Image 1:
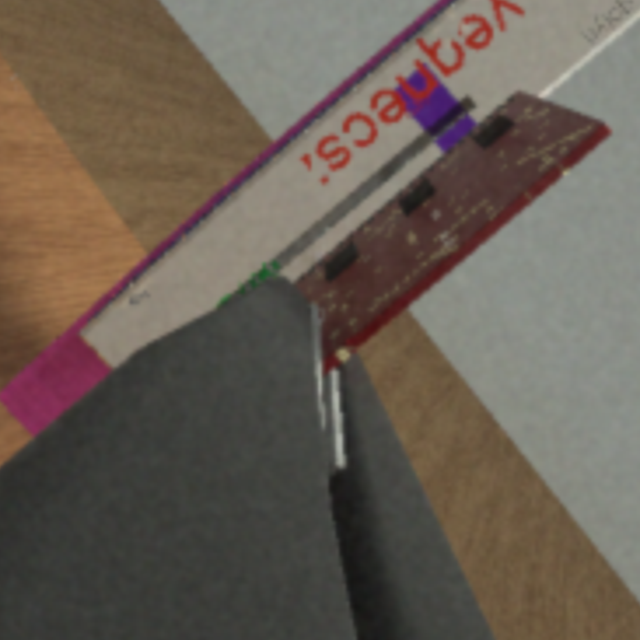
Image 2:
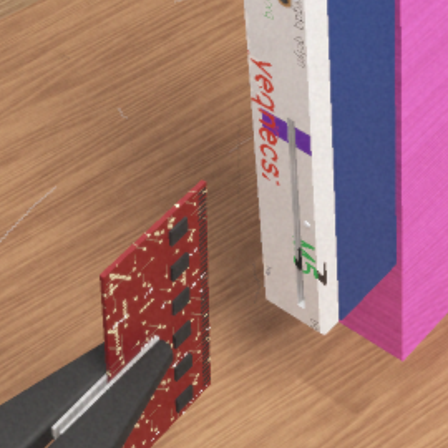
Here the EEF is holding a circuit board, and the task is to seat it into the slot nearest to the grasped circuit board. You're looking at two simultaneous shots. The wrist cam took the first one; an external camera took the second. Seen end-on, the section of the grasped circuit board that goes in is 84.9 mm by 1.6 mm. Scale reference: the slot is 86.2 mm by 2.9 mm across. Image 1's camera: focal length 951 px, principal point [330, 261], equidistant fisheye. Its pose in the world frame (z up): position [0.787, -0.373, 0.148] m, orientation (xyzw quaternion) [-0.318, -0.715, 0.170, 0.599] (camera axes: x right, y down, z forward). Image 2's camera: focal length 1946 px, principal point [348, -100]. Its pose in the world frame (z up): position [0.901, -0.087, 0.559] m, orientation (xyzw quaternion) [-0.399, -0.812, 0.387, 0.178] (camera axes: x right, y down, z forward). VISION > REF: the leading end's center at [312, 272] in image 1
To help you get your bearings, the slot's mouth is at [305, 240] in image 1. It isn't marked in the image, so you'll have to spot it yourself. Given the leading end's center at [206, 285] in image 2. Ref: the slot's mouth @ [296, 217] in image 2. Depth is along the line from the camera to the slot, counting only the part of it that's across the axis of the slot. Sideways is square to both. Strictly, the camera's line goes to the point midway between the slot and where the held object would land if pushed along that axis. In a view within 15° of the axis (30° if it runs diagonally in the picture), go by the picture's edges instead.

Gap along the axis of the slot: 41 mm
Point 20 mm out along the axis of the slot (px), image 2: [254, 258]
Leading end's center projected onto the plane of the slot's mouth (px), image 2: [295, 201]
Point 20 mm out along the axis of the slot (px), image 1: [293, 266]
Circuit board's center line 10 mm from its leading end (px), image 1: [312, 290]
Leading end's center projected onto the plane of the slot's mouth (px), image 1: [333, 217]
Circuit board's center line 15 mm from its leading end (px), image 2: [174, 317]
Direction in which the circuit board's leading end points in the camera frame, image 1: [-0.02, -0.25, 0.97]
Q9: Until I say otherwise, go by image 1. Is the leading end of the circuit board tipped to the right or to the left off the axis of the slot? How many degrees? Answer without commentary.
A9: 6.0° left
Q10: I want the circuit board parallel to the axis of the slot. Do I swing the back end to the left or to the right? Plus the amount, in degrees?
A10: 6.0° left
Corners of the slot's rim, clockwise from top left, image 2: [287, 119], [294, 123], [304, 307], [297, 303]
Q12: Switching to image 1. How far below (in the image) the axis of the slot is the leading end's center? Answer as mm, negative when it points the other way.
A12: -5
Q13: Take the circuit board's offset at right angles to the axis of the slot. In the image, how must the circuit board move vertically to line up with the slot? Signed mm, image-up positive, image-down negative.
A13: -5 mm
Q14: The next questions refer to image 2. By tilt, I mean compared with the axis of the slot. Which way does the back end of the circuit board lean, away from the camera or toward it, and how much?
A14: Toward the camera, 5.9 degrees.
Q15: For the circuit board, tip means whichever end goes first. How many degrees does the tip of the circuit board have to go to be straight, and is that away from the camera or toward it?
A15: 5.9°, toward the camera
